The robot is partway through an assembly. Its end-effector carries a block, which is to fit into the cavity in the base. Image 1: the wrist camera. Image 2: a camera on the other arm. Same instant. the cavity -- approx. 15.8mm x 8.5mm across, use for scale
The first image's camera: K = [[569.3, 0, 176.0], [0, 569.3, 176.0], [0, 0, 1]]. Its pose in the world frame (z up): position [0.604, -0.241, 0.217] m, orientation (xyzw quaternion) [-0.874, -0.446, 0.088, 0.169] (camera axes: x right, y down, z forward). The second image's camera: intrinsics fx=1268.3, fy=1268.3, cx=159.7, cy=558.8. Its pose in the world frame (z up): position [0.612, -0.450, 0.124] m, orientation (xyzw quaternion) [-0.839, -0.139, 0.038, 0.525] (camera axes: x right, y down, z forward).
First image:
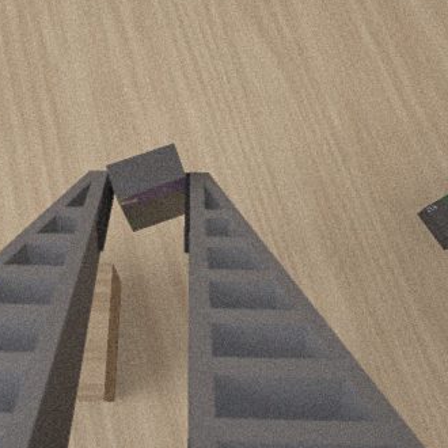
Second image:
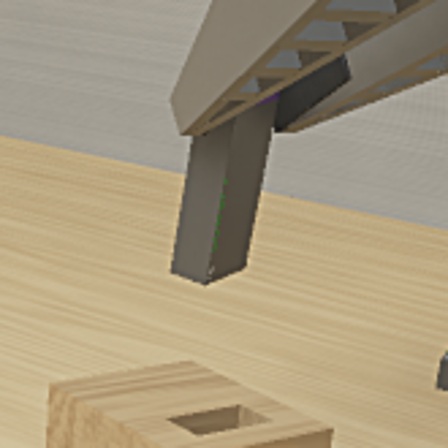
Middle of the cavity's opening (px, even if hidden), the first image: [51, 356]
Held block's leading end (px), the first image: [154, 210]
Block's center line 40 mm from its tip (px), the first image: [146, 172]
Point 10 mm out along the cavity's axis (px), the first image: [43, 353]
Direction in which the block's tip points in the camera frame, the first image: [0.01, 0.26, 0.97]
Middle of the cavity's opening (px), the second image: [220, 419]
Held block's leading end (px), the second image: [208, 271]
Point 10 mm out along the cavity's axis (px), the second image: [226, 359]
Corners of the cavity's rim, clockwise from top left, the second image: [164, 418], [240, 404], [274, 421], [198, 436]
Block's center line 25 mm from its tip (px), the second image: [232, 137]
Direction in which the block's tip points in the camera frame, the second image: [-0.15, 0.83, 0.53]
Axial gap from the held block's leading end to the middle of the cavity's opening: 12.2 mm
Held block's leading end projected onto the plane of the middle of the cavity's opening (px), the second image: [202, 334]
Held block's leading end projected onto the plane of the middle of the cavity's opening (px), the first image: [156, 223]
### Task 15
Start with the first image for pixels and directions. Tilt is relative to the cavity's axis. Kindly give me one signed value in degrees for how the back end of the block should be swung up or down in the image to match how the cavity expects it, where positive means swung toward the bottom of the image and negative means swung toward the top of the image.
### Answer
-7°
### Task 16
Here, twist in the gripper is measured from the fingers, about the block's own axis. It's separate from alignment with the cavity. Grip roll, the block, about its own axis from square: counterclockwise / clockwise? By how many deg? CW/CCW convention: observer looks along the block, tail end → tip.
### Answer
Counterclockwise, 20 degrees
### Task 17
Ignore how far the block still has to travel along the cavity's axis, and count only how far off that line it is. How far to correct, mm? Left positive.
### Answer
28.0 mm
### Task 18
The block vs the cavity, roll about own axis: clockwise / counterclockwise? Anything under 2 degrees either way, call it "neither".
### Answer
Counterclockwise
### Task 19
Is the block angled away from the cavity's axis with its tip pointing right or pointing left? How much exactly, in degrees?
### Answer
0 degrees
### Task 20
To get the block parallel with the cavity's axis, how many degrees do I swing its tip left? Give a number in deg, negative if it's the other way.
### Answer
0
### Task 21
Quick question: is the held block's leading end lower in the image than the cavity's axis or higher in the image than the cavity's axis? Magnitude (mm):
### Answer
Higher, 38.0 mm
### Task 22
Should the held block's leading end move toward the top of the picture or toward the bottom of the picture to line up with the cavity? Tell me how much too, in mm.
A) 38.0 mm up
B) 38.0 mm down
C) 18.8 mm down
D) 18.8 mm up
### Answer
B
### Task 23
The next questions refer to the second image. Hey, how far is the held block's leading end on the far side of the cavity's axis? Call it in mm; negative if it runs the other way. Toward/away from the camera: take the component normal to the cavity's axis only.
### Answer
47.0
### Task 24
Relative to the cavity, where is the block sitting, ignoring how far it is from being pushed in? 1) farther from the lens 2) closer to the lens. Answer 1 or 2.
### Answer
1
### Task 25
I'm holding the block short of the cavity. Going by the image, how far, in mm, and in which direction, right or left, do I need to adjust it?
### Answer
4.7 mm, right
